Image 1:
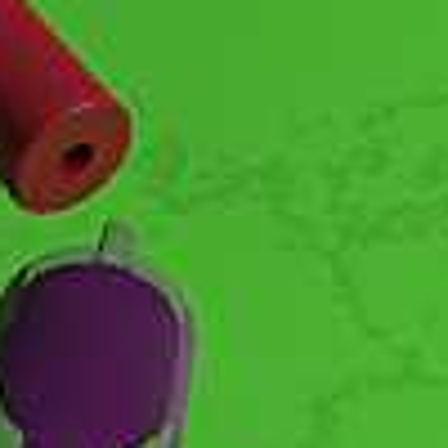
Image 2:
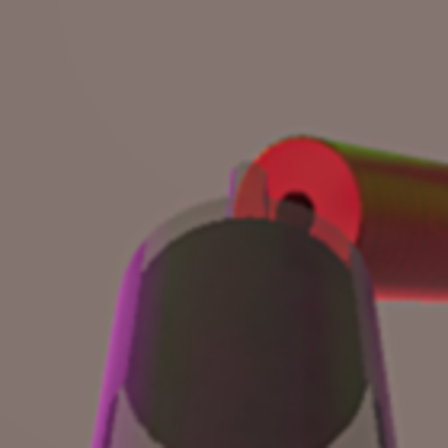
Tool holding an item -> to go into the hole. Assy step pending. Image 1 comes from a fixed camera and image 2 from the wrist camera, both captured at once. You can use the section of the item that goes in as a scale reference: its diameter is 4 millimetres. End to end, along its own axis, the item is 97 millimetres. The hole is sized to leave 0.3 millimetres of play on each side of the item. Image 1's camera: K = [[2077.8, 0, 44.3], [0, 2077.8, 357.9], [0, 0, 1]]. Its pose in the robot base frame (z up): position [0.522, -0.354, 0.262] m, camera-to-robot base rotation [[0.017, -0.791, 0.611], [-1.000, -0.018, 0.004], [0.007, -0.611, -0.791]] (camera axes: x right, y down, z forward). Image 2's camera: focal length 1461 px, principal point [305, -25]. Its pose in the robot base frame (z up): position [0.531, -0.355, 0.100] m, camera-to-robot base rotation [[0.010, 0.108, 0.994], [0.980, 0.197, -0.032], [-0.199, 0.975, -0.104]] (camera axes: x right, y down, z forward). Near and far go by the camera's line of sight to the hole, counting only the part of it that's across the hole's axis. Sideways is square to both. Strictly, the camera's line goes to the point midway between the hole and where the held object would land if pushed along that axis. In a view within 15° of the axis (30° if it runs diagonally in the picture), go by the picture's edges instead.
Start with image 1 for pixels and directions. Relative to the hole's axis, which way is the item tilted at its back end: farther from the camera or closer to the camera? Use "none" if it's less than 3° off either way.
closer
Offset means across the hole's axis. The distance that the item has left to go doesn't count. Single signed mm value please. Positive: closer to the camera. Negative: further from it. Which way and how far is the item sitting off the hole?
-2
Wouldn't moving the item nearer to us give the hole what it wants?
Yes
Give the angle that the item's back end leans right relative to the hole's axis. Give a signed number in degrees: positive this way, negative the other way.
-21
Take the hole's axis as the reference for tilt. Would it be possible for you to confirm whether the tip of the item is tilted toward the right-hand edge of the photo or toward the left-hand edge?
It is tilted toward the right-hand edge.
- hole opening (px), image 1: [74, 160]
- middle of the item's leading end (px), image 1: [118, 234]
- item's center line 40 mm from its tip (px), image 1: [69, 439]
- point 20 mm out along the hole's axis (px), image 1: [188, 289]
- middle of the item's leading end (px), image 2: [248, 178]
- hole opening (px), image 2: [295, 214]
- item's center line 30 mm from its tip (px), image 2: [246, 374]
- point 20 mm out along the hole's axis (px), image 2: [156, 198]
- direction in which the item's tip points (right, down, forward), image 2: [-0.03, -0.31, 0.95]
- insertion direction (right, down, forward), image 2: [0.55, 0.20, 0.81]
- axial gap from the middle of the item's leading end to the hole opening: 9 mm
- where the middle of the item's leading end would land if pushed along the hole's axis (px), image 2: [303, 186]
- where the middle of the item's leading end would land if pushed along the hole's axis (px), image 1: [71, 180]
